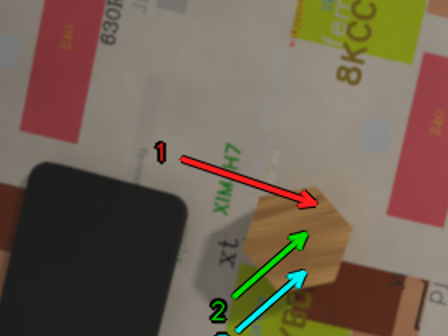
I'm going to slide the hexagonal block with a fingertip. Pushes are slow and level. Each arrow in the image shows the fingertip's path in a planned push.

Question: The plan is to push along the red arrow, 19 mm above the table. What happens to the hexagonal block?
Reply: It slides, and turns clockwise by about 40° (seen from above).
